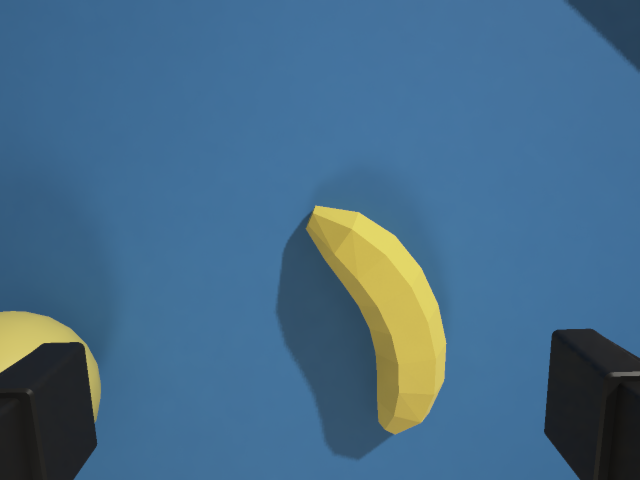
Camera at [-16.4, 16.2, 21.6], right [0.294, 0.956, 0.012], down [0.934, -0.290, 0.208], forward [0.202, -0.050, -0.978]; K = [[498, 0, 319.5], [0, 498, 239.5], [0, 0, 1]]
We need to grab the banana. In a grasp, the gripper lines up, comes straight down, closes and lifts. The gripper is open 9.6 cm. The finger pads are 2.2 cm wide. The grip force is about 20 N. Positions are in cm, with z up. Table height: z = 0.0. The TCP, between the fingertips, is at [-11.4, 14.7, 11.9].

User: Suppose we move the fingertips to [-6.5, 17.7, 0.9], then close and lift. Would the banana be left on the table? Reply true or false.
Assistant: false

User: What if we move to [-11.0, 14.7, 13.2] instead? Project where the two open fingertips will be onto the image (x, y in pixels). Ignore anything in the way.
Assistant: [71, 448] and [581, 434]

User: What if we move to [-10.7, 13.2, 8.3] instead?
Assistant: [109, 365] and [442, 356]

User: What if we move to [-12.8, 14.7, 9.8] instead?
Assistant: [107, 300] and [495, 290]
